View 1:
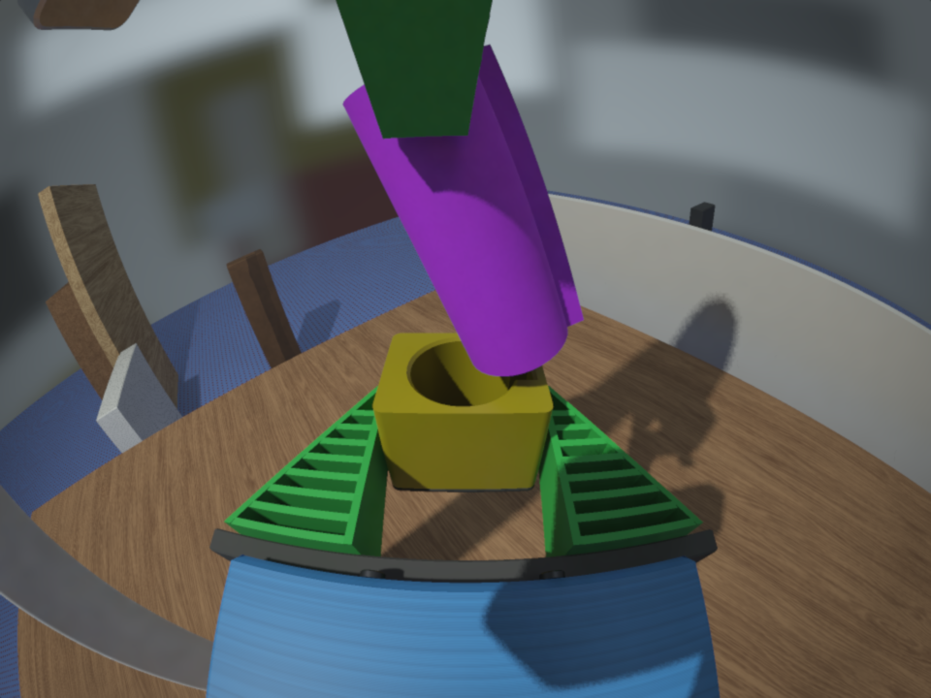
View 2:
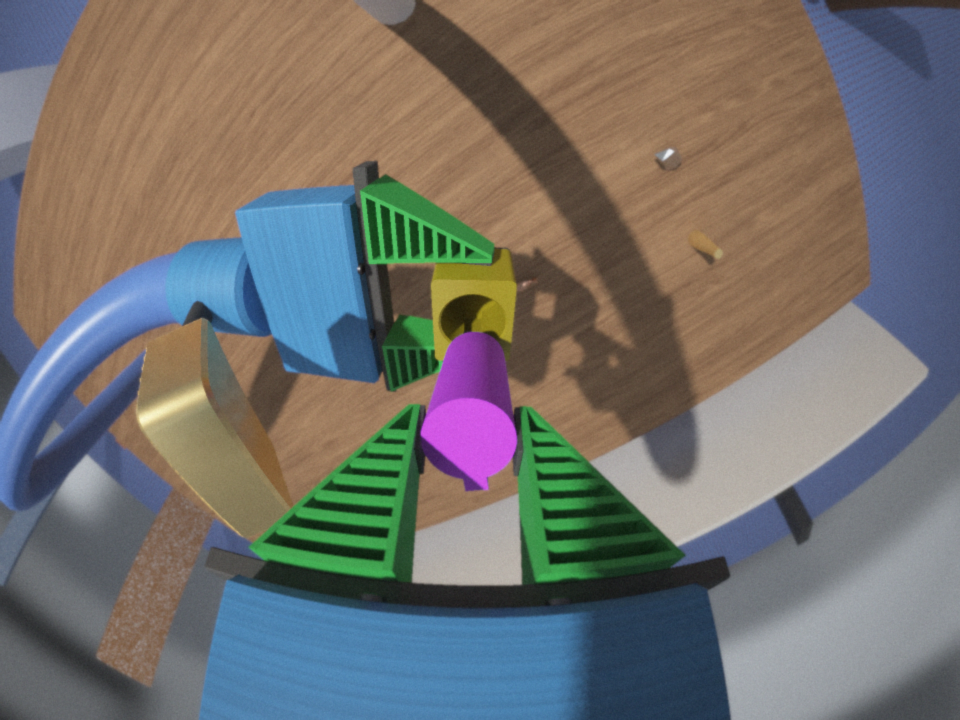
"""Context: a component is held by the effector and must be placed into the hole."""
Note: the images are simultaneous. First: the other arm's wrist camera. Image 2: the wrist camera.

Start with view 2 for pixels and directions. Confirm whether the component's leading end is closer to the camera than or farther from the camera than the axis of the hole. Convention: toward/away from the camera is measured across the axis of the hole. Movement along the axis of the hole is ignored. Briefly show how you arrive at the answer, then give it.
View 2: tip at [474, 360], hole at [473, 323]
View 1: tip at [517, 339], hole at [463, 367]
Let g be the gap along the axis, d the offset away from view 2's camera, and s the offset to the right in view 2
s ≈ 1.0 mm
In view 2 it looks 14.8 mm out along the axis: 0.58 g + 0.81 d = 14.8
In view 1 it looks 6.4 mm out along the axis: 0.79 g + 0.61 s = 6.4
Solving: g = 7.3 mm, d = 13.0 mm
Answer: Farther
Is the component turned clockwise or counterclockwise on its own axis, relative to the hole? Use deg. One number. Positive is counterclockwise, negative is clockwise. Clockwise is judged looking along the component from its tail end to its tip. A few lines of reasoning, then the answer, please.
Across its tip, its midline runs from [445, 364] to [504, 357]
Matched to the hole, that would run from [445, 359] to [504, 361]
So it's rolled about 9° counterclockwise
Answer: +9
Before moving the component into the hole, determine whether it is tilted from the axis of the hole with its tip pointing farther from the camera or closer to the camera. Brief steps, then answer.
If it were straight, the component would be seen about 41° from end-on
It's seen about 19° from end-on
Its tail end leans 41 - 19 = 22° closer to the camera, so its tip points farther from the camera
Answer: Farther
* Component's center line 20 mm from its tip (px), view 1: [488, 266]
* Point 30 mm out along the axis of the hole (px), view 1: [462, 248]
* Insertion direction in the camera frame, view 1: [0.00, 0.82, 0.57]
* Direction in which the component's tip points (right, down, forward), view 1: [0.38, 0.75, 0.55]
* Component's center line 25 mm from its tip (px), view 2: [472, 385]
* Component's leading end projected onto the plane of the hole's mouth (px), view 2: [474, 349]
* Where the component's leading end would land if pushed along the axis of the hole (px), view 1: [515, 364]
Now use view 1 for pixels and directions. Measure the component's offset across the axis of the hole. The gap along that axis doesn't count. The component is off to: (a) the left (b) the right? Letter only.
b
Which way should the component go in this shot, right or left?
It should go left.
